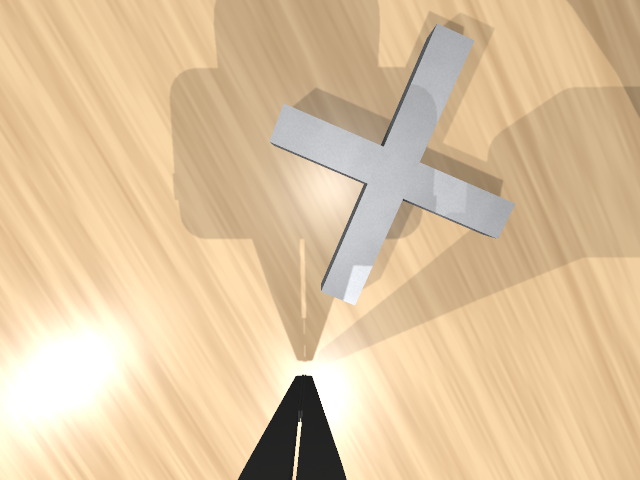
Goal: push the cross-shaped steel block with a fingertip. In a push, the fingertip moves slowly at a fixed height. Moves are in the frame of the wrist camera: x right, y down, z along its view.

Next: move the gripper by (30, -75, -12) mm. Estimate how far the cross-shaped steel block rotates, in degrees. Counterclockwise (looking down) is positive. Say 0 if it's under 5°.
0

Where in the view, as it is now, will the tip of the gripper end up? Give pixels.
(365, 235)

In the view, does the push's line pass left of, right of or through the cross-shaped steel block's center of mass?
Through it
